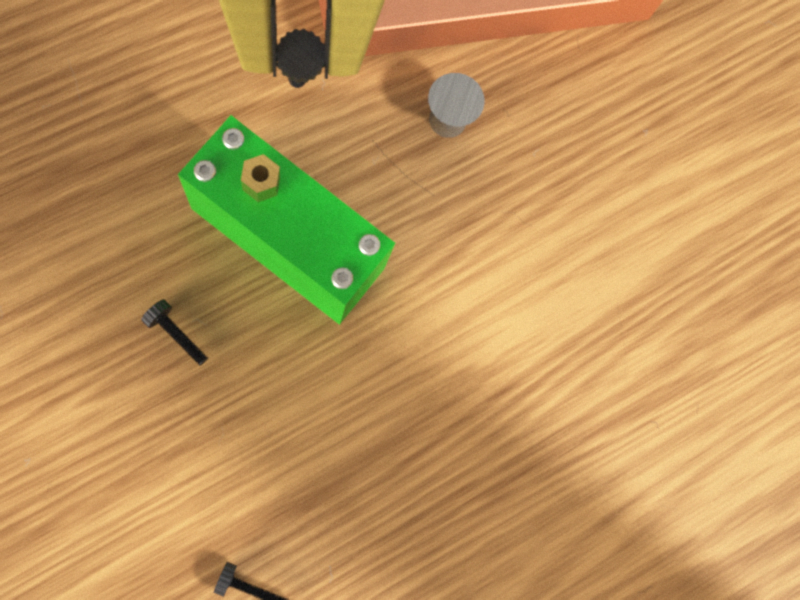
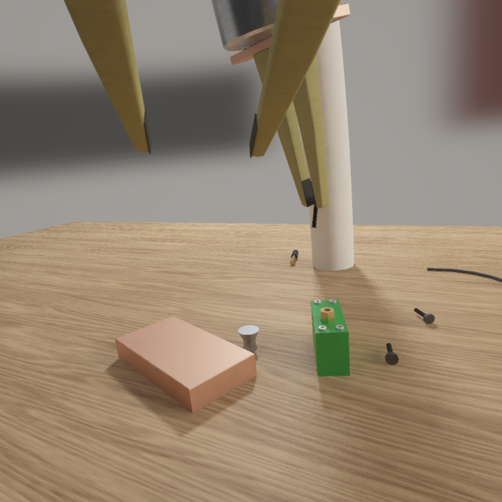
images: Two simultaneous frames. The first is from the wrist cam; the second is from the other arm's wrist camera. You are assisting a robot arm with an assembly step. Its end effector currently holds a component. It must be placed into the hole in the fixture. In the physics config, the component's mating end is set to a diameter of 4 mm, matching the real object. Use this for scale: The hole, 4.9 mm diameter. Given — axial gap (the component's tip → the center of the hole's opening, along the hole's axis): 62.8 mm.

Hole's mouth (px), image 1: (260, 173)
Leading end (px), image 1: (297, 78)
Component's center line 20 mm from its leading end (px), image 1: (300, 57)
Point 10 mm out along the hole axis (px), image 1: (258, 161)
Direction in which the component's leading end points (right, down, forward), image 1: [-0.14, -0.03, 0.99]
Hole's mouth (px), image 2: (327, 309)
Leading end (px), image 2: (313, 227)
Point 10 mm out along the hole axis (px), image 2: (326, 297)
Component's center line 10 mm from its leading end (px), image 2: (315, 214)
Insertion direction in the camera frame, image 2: [0.09, 0.96, 0.25]
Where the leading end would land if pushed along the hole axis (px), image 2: (317, 306)
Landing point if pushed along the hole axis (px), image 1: (297, 173)
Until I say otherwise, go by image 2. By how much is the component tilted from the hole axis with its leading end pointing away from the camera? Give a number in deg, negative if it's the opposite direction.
-10
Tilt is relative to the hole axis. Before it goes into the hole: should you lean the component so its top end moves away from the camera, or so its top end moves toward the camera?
toward
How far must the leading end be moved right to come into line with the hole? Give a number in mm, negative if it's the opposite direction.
7
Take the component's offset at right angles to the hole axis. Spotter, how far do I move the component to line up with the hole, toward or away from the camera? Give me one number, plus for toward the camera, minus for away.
+7 mm
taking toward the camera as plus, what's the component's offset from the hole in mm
-7 mm
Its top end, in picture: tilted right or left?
right
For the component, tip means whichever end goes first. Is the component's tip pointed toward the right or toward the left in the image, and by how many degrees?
Toward the left, 8°
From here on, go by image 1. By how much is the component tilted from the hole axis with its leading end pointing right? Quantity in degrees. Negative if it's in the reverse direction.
-1
